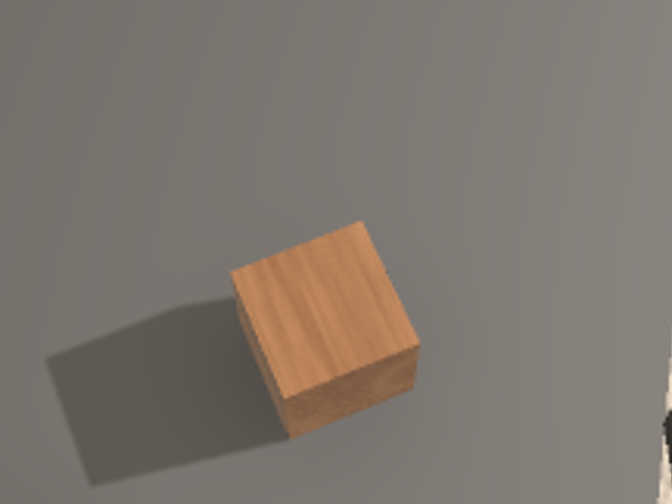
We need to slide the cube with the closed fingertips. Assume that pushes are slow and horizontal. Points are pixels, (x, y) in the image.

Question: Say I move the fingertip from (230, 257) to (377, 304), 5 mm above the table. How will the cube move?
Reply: It slides, and turns clockwise by about 30° (seen from above).

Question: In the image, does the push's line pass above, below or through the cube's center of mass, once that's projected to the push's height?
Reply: Above it

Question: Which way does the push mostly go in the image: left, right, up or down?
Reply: right
